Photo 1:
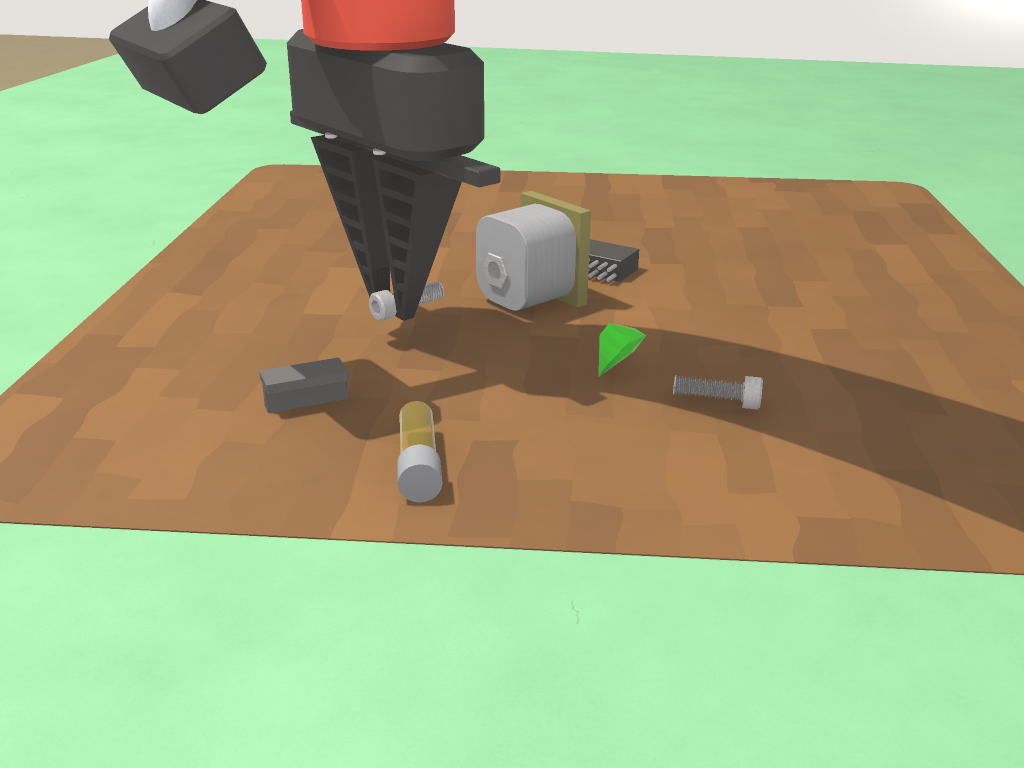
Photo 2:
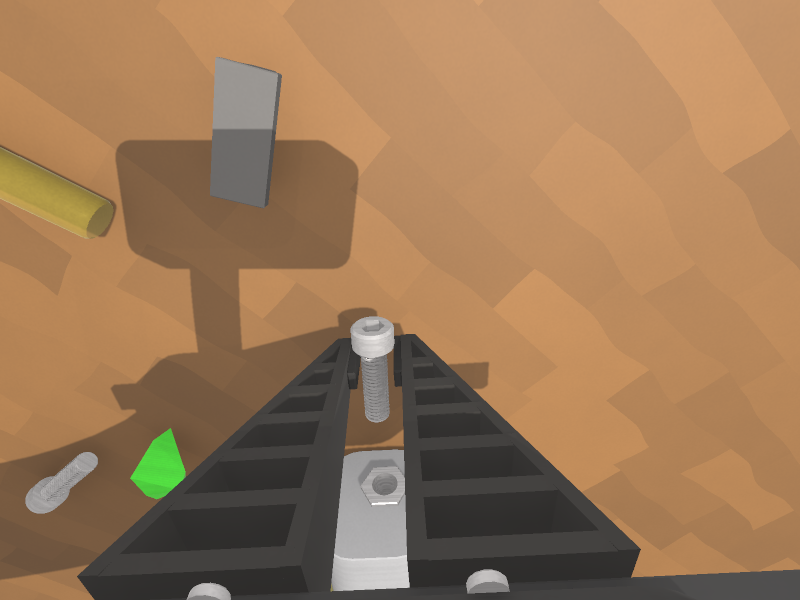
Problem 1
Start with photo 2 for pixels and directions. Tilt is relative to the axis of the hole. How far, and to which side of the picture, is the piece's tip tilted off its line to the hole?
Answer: 2° to the left
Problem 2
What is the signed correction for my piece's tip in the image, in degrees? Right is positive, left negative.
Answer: 2°
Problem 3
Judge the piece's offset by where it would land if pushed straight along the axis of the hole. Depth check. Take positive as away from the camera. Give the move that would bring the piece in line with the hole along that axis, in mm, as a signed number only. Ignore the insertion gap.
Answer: -1.3
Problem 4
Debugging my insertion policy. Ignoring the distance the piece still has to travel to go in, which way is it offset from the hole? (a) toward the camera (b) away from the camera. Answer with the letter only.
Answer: b
